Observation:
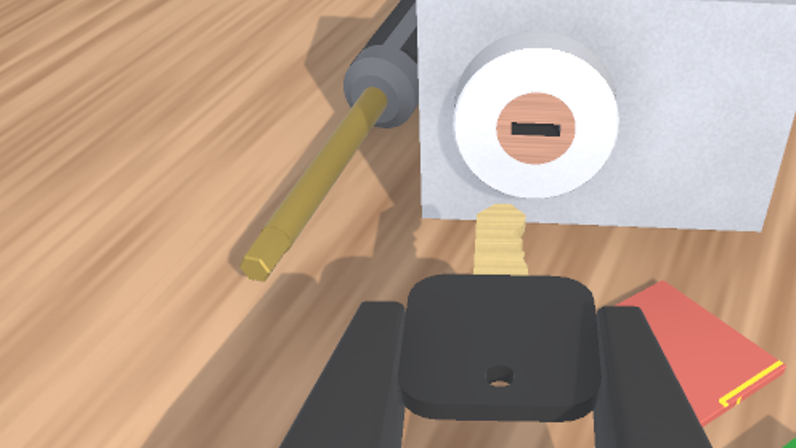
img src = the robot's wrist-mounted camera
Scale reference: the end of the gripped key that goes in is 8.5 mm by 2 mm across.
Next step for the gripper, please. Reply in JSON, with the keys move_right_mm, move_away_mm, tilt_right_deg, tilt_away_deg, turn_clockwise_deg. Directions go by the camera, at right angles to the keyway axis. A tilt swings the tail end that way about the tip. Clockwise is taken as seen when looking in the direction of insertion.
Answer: {"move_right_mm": 5.7, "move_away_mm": -1.0, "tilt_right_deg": 0, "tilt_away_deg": 0, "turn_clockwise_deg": 1}

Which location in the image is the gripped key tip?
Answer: (503, 209)

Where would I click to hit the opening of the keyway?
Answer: (535, 129)

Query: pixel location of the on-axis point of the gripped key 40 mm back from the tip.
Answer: (499, 379)

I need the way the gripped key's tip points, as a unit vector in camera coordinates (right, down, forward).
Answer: [0.01, -0.71, 0.71]

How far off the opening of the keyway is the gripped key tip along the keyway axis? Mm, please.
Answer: 23.8 mm

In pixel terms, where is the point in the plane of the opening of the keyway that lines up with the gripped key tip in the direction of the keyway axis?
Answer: (504, 134)
